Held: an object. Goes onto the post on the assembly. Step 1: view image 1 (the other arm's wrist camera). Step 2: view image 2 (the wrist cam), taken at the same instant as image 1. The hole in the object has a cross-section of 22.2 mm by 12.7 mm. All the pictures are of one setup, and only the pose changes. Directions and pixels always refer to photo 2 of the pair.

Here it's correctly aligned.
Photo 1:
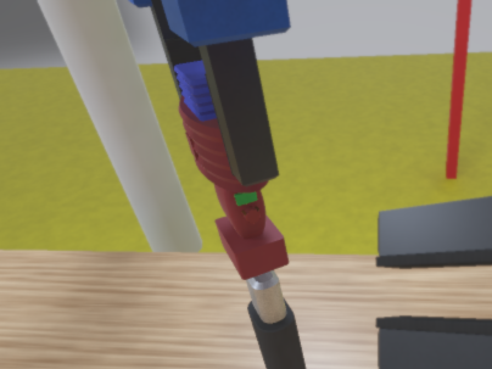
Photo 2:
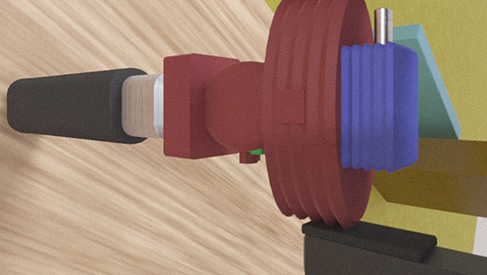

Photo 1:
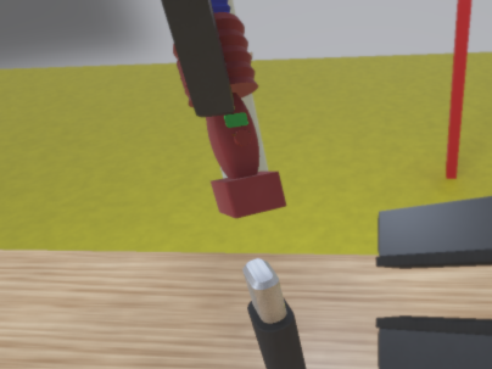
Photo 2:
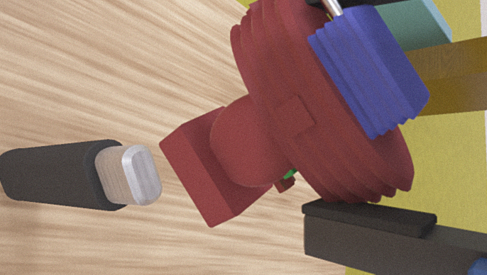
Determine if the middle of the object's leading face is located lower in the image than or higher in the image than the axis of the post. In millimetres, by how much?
0.9 mm higher

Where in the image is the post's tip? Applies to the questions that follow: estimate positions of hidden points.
(146, 175)
